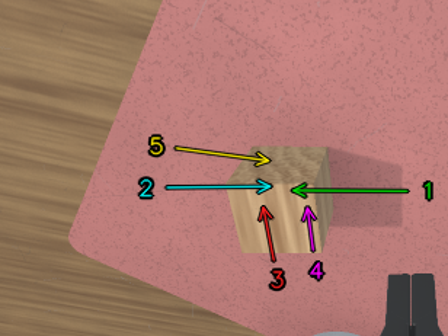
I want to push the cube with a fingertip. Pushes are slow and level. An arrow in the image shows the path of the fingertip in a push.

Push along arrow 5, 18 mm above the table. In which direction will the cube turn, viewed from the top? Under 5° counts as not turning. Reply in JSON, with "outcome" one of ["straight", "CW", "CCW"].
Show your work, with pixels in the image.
The push goes from (176, 148) to (268, 160).
In the image, it goes mostly right.
The center of mass is at (286, 198).
The push's line passes above the center of mass.
Pushing right, above the center of mass, turns it clockwise.
Answer: {"outcome": "CW"}
